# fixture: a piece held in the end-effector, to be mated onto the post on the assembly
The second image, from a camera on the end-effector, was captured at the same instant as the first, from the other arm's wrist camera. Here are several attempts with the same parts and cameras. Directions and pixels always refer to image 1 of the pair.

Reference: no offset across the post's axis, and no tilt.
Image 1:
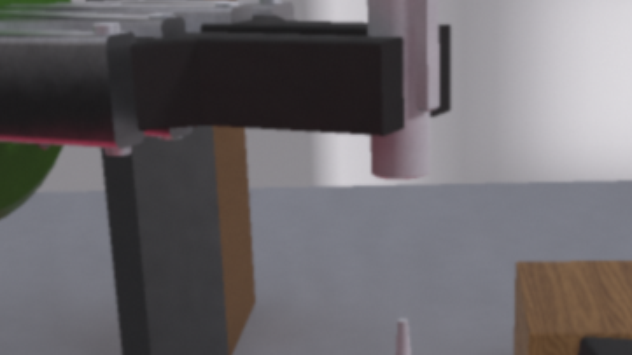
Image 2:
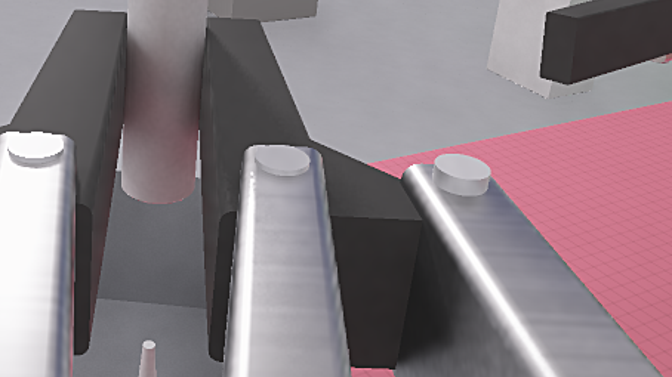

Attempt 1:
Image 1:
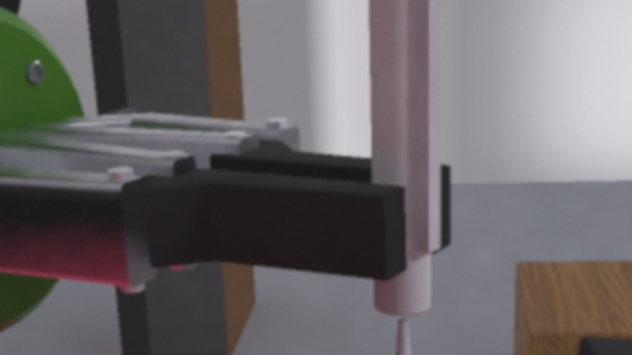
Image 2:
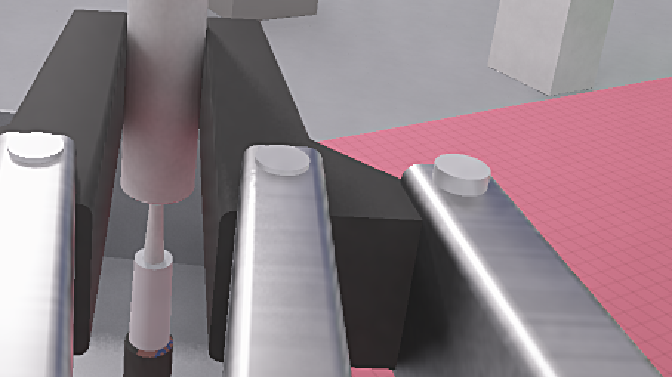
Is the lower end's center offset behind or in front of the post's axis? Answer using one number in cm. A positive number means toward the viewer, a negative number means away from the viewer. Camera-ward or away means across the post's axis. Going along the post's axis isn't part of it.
0.0
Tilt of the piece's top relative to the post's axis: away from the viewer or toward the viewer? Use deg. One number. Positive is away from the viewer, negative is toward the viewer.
0
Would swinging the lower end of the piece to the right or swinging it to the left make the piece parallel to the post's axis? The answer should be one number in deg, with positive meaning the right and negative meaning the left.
0

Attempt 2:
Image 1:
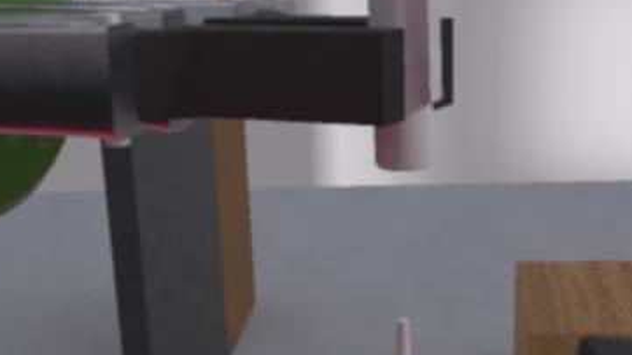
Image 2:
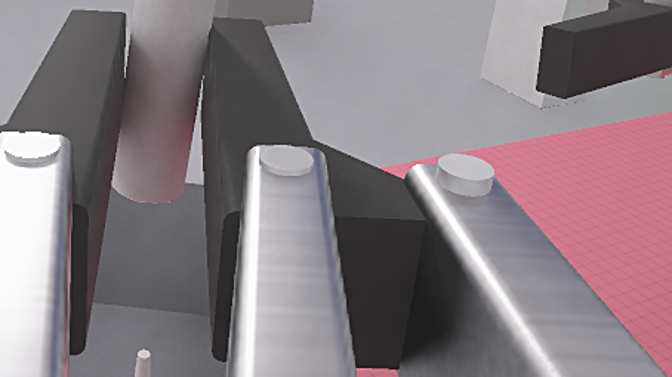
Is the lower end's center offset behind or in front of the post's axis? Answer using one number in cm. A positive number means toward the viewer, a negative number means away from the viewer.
-0.1
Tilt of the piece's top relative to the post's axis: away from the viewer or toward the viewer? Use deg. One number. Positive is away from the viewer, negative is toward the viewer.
-4
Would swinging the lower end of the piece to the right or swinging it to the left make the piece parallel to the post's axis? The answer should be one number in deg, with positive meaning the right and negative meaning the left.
-1
